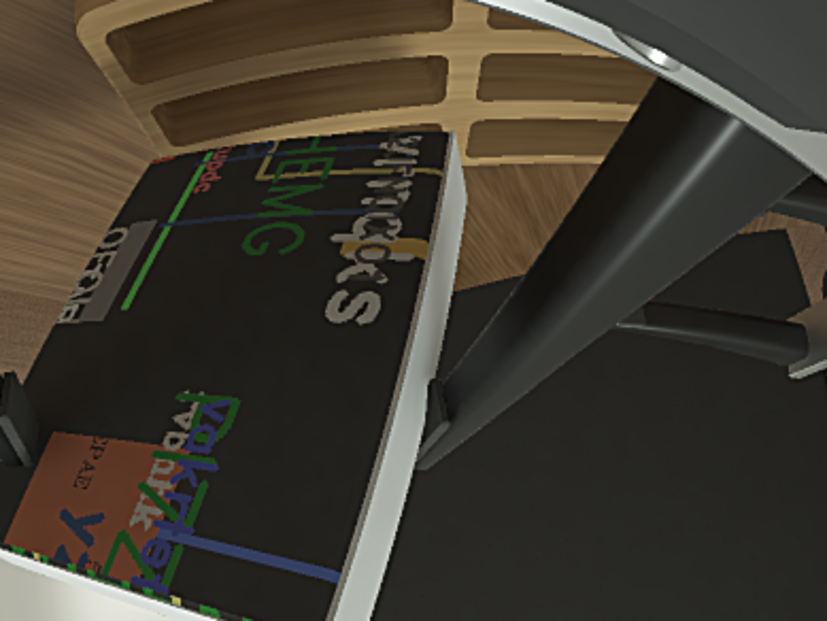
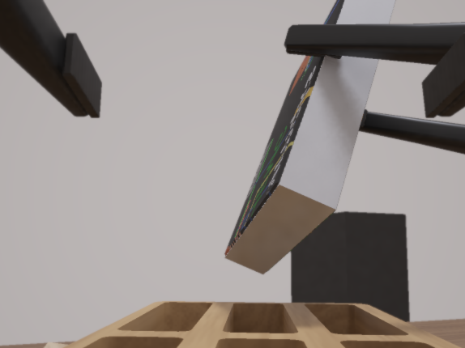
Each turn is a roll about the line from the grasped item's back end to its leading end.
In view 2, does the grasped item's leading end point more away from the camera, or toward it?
Toward
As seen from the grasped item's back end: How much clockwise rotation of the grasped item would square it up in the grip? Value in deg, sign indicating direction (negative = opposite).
29
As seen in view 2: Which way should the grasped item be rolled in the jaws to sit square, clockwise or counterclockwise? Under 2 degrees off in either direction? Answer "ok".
Counterclockwise
